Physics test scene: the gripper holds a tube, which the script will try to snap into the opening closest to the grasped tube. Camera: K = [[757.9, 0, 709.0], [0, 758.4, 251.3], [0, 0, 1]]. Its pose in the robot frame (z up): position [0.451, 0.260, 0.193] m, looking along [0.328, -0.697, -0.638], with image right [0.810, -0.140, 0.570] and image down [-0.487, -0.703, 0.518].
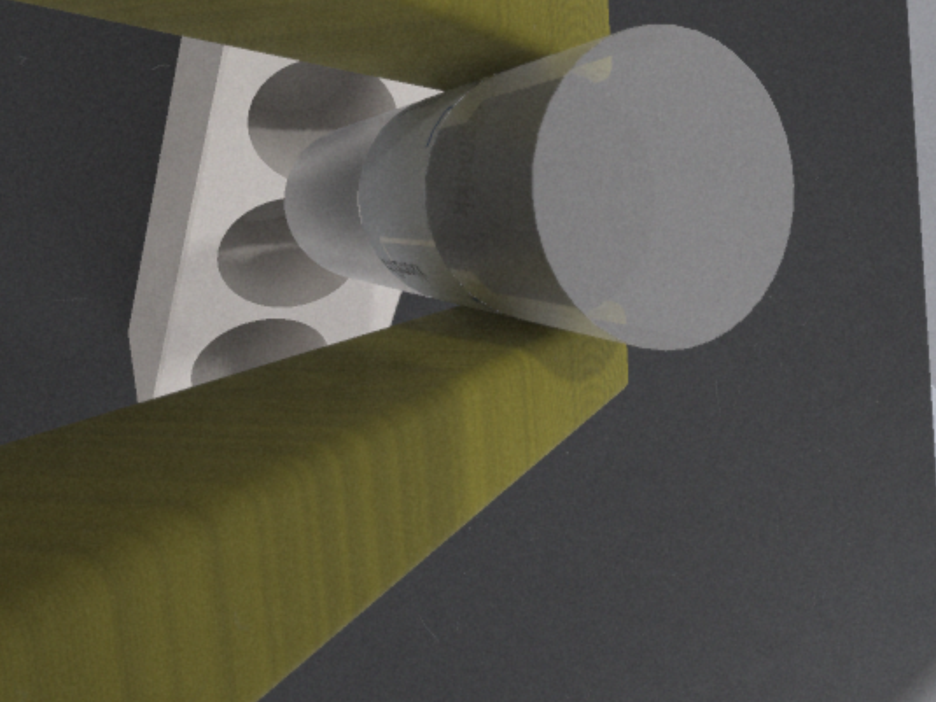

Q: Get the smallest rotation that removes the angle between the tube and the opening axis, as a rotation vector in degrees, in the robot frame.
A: [25, -15, 0]
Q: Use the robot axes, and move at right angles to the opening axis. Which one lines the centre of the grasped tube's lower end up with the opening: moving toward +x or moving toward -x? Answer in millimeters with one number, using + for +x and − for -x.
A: 0.7
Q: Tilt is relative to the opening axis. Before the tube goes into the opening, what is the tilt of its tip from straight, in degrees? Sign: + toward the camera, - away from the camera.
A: -26°
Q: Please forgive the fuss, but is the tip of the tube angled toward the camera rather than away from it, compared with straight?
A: No
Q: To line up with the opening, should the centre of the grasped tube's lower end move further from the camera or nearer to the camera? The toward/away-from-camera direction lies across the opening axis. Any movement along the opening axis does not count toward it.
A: Further
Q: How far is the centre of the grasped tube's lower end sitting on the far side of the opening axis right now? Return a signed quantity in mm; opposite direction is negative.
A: -2.7
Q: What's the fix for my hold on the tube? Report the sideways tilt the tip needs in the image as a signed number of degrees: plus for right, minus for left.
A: 14°
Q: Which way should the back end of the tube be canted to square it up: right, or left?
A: It should be canted left.
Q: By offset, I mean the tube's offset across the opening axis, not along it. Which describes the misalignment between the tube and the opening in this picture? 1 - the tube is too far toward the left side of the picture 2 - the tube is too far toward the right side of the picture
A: 1
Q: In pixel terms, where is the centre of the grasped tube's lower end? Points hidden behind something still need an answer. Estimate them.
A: (369, 203)
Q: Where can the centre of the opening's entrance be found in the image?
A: (326, 124)
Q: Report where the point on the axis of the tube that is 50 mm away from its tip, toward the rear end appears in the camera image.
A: (478, 198)
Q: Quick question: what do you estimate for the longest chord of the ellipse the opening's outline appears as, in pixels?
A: 150 px
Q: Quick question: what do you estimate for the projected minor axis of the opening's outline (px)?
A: 127 px
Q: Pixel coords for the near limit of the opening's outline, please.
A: (291, 64)
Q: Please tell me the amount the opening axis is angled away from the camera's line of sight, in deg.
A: 27 degrees
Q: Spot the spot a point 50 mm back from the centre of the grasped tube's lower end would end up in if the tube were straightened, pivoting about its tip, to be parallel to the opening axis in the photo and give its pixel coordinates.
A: (470, 372)
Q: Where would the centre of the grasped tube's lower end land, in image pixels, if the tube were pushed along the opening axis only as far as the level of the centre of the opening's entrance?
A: (317, 115)
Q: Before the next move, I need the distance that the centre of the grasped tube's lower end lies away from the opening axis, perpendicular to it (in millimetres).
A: 2.8 mm
